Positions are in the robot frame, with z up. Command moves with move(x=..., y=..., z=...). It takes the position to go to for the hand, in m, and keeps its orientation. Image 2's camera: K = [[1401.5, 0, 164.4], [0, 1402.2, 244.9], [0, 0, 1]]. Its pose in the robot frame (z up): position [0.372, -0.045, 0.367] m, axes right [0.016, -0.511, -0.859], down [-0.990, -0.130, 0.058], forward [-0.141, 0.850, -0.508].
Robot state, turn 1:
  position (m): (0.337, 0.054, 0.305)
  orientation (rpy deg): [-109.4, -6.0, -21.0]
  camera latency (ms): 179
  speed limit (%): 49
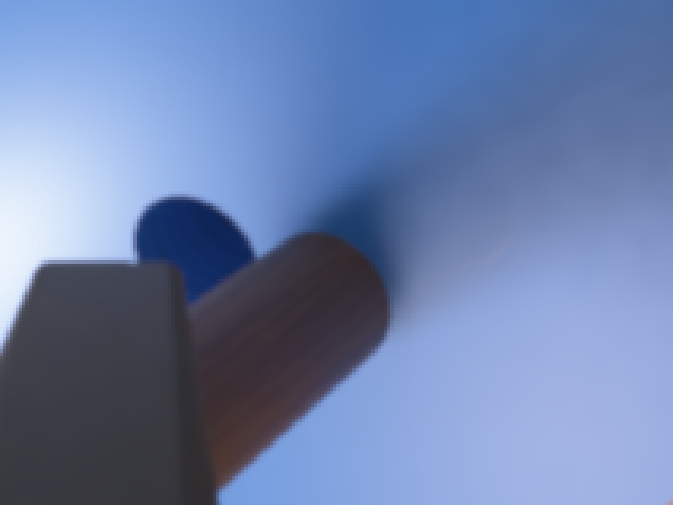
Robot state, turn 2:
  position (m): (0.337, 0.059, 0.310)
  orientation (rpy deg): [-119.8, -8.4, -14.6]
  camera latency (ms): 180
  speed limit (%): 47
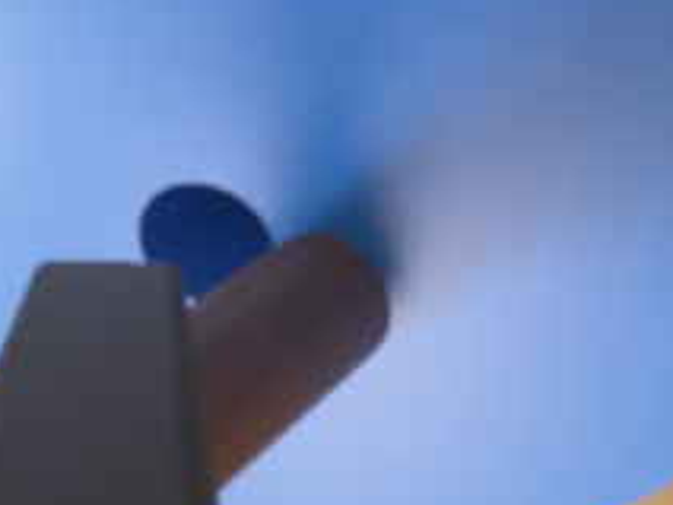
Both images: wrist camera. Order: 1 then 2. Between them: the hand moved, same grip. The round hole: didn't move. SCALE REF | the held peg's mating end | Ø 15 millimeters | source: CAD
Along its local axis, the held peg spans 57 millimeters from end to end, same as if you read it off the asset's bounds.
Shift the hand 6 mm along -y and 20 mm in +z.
move(x=0.337, y=0.053, z=0.330)
